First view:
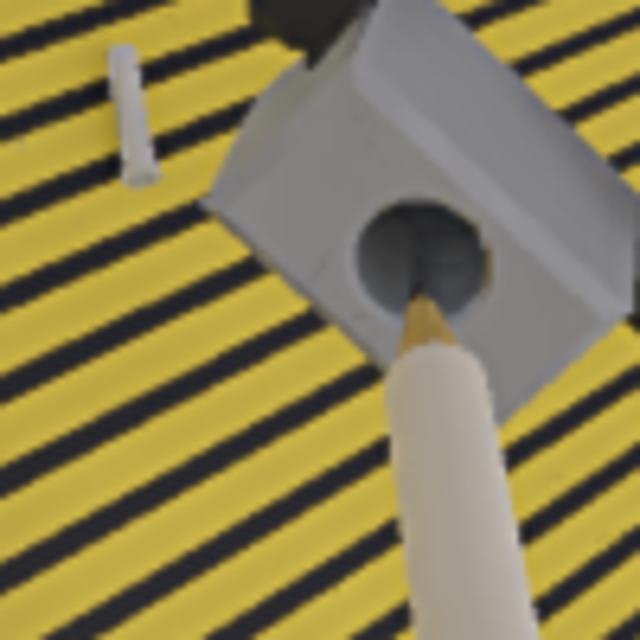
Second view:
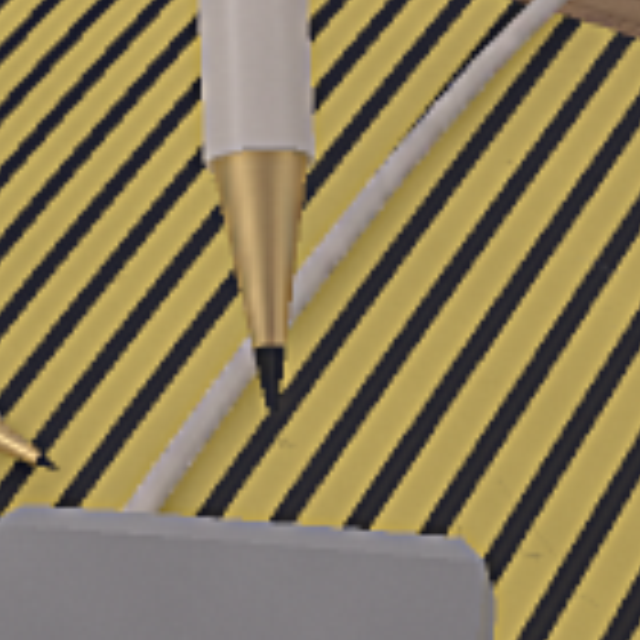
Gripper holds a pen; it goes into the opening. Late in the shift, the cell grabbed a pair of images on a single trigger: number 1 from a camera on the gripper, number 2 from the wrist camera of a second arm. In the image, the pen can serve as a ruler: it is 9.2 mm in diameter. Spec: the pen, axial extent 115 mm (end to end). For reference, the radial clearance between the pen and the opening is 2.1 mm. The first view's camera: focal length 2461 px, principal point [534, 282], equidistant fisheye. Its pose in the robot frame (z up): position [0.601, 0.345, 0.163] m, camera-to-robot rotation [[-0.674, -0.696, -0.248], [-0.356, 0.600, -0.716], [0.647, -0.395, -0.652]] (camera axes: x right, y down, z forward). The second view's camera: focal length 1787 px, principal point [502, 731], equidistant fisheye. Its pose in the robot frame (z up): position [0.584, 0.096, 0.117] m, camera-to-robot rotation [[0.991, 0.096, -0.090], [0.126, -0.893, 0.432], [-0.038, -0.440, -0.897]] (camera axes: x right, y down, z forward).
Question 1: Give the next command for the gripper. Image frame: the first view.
Swing the pen's back end 11° left, pivoting on its leading end. Move the pen 2.5 mm away from the camera. Then push it straight in.
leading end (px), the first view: [418, 286]
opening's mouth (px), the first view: [419, 265]
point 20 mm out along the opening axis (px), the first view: [395, 351]
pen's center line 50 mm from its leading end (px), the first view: [464, 562]
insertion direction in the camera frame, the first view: [0.07, -0.41, 0.91]
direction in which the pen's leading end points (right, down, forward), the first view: [-0.11, -0.43, 0.89]
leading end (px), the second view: [272, 411]
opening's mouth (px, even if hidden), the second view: [254, 538]
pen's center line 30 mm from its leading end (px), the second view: [255, 62]
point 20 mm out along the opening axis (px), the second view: [281, 305]
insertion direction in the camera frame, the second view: [-0.09, 0.99, -0.06]
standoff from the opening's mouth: 10.3 mm
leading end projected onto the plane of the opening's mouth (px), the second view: [258, 534]
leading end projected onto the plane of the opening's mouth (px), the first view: [430, 244]

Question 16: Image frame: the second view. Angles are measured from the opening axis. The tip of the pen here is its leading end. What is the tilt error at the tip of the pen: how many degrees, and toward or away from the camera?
5° away from the camera

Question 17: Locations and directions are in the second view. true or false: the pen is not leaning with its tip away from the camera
false
